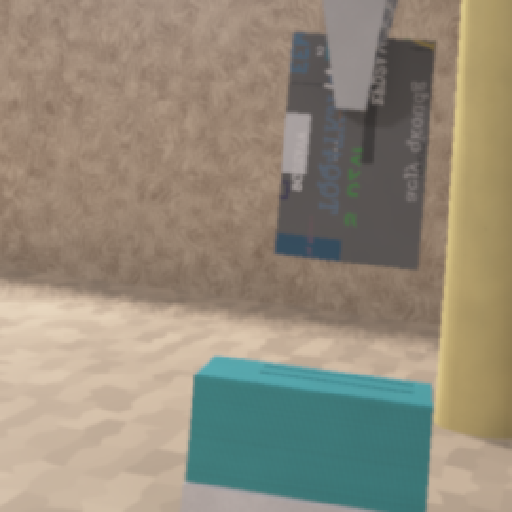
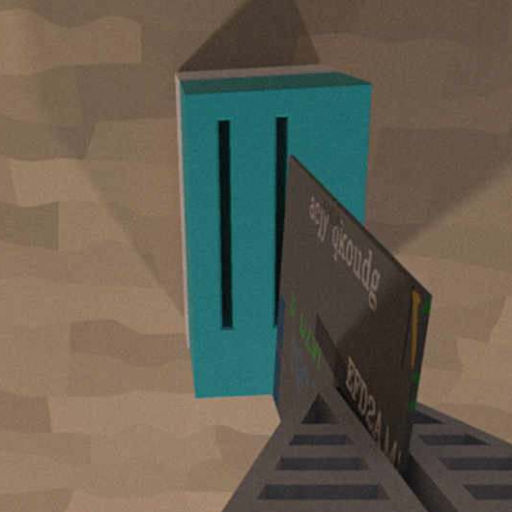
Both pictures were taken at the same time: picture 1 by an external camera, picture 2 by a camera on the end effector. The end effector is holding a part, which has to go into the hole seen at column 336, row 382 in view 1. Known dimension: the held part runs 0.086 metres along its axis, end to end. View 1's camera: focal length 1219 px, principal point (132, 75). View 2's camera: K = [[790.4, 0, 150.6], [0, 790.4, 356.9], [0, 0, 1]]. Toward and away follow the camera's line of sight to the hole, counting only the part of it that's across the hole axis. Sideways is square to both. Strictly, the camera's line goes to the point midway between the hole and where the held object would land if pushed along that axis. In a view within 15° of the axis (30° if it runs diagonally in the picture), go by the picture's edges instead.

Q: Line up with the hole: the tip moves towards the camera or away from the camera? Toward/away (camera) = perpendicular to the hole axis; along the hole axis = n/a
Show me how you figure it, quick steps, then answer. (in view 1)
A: View 1: tip at (345, 262), hole at (336, 382)
View 2: tip at (282, 282), hole at (281, 226)
Let g be the gap along the axis, d the offset away from view 1's camera, and s the offset to the right in view 1
s ≈ -0.4 mm
In view 1 it looks 44.2 mm out along the axis: 0.98 g + 0.18 d = 44.2
In view 2 it looks -5.9 mm across the axis (right is positive): -0.89 d + 0.46 s = -5.9
Solving: g = 43.9 mm, d = 6.4 mm
Final answer: towards
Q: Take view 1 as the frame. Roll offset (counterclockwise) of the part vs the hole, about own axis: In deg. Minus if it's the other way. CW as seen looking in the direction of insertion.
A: -3
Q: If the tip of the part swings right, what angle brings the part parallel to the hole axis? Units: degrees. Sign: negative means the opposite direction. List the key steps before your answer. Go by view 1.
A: Tip at (345, 262)
50 mm back along its center line: (355, 130)
If it were straight, that would be at (355, 130)
The difference has a component of 0.0 px left
At about 2.68 px/mm, that's 0.0 / 2.68 = 0.0 mm
Its tail end leans asin(0.0 / 50) = 0° that way
Final answer: 0
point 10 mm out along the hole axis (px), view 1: (338, 355)
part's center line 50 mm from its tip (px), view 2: (330, 383)
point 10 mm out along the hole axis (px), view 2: (287, 236)
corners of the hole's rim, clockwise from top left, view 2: (276, 117), (288, 116), (285, 325), (274, 325)
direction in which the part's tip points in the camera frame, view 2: [0.00, -0.40, 0.92]
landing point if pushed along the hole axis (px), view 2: (257, 230)
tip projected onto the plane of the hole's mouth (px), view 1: (335, 378)
